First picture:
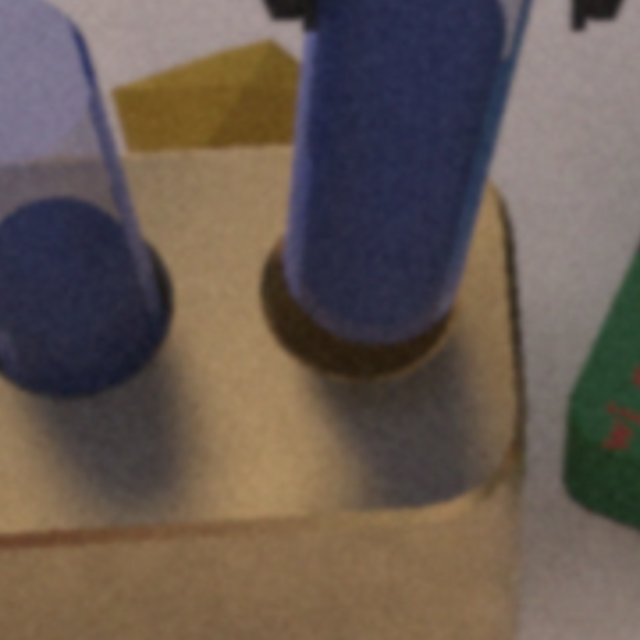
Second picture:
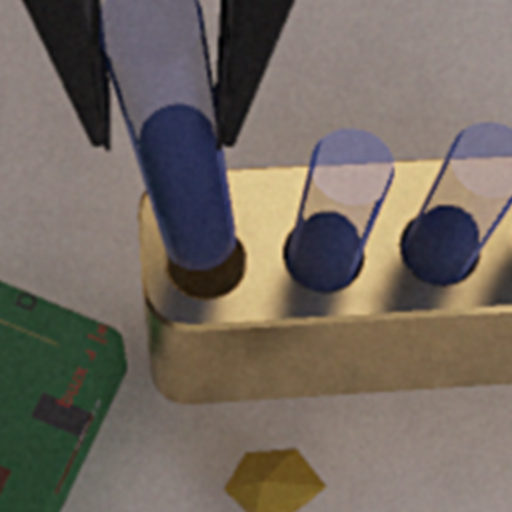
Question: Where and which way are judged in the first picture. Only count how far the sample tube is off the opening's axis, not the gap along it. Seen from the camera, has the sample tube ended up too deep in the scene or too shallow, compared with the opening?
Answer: Too shallow
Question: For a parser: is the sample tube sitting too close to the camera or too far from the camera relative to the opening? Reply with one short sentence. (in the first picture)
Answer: It is too close to the camera.
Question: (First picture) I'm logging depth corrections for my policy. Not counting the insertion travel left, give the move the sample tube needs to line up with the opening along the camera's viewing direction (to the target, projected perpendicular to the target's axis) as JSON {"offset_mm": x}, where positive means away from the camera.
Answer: {"offset_mm": 1.8}
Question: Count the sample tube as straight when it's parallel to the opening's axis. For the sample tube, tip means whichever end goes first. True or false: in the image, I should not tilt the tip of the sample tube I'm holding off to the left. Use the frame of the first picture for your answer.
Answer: True
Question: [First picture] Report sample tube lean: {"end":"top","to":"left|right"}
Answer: {"end":"top","to":"right"}
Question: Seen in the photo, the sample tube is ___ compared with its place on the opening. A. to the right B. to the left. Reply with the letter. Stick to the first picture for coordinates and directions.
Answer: A
